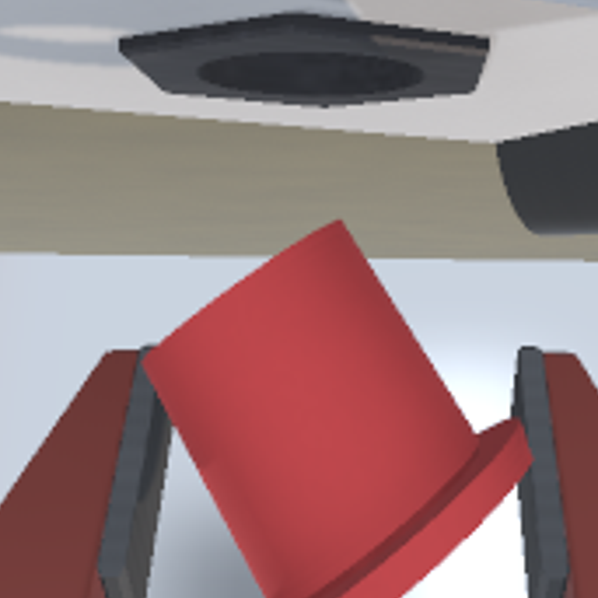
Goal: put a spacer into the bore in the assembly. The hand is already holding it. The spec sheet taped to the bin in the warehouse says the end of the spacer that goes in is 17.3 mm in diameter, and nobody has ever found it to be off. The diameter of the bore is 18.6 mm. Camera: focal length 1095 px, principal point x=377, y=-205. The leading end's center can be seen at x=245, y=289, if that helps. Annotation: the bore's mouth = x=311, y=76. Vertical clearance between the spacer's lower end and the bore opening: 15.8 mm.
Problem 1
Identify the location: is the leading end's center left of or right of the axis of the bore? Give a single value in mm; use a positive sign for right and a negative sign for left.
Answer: -4
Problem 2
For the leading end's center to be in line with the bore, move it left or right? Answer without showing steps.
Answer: Right
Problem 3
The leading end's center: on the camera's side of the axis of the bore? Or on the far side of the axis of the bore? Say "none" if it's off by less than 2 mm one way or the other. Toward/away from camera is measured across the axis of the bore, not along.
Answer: none
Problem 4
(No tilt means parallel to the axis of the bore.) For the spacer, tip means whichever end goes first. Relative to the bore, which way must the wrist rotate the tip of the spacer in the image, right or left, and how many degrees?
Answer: Right, 35 degrees
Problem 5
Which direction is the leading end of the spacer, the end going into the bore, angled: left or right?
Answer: left
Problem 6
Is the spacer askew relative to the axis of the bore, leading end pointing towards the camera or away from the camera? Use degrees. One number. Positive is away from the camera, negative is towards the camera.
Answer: +4
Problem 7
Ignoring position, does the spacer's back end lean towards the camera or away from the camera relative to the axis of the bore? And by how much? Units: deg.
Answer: 4° towards
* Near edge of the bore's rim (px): x=315, y=51
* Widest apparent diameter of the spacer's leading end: 245 px
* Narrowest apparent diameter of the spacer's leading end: 19 px
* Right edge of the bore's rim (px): x=425, y=78
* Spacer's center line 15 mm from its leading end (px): x=357, y=484
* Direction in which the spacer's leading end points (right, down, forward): [-0.57, -0.74, 0.36]
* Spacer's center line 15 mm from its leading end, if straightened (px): x=232, y=528
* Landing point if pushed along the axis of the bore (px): x=255, y=76
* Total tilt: 35°
